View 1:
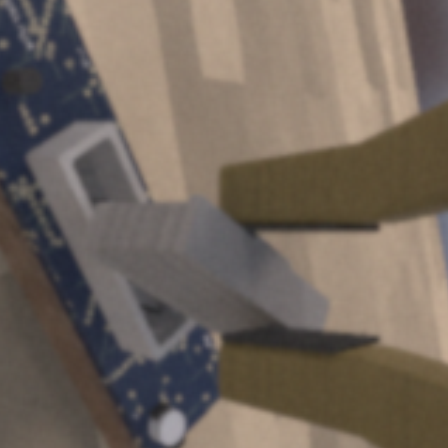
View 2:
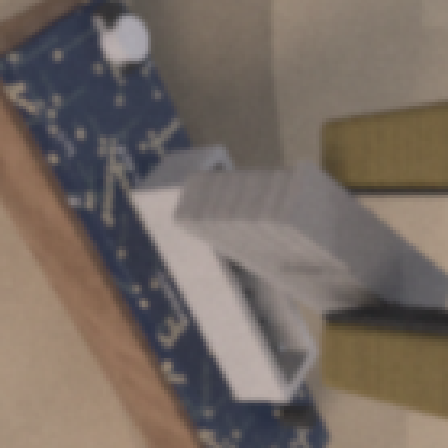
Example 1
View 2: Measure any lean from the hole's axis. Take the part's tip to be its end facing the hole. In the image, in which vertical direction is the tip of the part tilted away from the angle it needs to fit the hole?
Up
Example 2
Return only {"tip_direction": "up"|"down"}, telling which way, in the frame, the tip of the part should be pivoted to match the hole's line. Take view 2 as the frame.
{"tip_direction": "down"}
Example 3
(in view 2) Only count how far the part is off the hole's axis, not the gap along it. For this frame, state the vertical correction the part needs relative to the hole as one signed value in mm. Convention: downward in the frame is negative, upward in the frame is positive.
-4 mm
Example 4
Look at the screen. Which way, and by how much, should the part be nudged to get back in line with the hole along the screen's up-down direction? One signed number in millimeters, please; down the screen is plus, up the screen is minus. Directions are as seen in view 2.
+4 mm
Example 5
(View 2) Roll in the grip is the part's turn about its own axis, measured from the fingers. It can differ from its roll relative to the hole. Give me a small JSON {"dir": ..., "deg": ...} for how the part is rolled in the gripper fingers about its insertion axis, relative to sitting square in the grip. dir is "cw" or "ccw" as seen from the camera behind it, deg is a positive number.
{"dir": "cw", "deg": 26}
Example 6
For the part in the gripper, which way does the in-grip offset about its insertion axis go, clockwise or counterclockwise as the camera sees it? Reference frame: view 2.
clockwise
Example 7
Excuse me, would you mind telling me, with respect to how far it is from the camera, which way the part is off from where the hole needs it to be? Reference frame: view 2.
Too near the camera
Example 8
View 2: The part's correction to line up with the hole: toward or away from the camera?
Away
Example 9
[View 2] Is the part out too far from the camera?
No
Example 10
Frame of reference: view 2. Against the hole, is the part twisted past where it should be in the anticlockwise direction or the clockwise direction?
anticlockwise
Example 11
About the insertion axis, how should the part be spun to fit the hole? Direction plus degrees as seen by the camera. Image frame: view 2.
CW 31°
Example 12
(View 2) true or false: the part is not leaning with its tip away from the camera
false
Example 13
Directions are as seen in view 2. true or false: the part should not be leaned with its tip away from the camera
true
